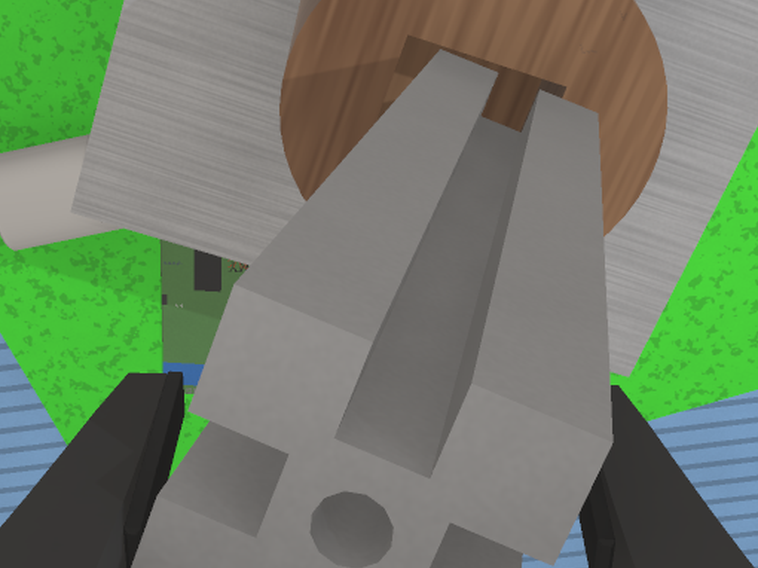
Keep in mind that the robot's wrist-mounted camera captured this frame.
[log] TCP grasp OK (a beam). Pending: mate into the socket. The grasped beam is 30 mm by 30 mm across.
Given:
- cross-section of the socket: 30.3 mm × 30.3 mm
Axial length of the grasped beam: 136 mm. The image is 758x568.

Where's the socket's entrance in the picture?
[458, 135]
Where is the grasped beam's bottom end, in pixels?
[487, 157]
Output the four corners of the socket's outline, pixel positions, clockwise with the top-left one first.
[407, 34], [567, 86], [505, 228], [354, 181]
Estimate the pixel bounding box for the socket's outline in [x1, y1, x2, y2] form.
[354, 34, 567, 228]
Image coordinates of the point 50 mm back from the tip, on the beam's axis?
[460, 231]
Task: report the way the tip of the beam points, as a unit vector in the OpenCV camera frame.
[0.15, -0.25, 0.96]
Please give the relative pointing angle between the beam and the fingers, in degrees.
15°
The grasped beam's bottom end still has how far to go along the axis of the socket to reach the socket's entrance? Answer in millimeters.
5 mm
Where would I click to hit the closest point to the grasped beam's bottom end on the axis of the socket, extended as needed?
[460, 147]
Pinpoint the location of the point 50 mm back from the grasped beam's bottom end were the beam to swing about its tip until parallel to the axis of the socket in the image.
[509, 300]
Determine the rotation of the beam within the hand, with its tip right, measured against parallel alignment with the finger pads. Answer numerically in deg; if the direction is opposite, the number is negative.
+9
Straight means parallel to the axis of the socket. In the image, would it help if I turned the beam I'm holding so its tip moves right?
No
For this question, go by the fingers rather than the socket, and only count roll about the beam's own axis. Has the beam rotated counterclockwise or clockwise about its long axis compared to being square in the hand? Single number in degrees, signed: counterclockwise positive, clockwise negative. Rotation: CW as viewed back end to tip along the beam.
-19
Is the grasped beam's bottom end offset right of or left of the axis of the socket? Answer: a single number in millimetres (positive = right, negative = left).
+5
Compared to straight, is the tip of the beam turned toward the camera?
No
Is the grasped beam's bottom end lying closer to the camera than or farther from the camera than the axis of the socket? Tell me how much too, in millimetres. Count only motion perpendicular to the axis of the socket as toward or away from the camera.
Farther, 3 mm
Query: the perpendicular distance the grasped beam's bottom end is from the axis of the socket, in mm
5 mm
